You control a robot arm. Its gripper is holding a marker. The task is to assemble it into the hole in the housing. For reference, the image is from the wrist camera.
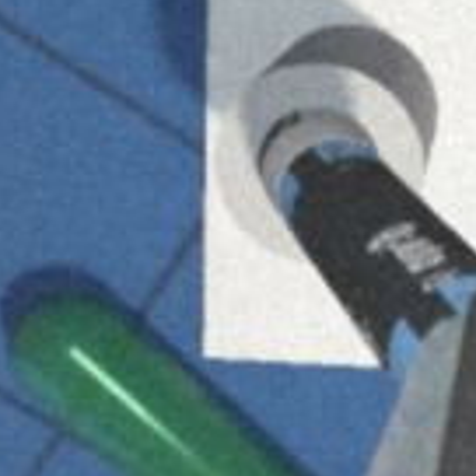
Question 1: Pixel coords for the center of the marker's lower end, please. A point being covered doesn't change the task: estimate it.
x=316, y=172
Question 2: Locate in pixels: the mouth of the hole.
x=319, y=166
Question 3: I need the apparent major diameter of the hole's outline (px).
125 px
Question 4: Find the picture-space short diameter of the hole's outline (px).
117 px
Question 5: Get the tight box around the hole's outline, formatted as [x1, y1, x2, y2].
[258, 106, 381, 225]
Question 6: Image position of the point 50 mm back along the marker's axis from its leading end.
x=406, y=278
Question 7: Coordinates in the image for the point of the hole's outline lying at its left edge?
x=257, y=167
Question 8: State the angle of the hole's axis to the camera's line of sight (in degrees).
13°
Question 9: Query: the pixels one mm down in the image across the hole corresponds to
7.9
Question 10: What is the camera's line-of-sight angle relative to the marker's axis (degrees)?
15°
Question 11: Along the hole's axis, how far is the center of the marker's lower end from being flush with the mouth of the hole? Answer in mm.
Unclear when looking along the axis: probably 0 to 21 mm. A look from the side would help.
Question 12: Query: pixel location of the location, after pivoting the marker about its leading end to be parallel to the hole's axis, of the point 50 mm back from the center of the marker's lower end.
x=256, y=278
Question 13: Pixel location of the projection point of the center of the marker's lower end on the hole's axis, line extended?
x=315, y=173
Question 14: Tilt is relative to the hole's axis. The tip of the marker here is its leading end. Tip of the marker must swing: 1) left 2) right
2
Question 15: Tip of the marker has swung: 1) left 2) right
1
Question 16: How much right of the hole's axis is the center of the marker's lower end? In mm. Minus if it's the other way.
0
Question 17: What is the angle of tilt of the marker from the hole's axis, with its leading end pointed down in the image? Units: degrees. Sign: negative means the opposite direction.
-1
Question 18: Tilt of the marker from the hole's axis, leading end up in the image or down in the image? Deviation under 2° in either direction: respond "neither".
neither
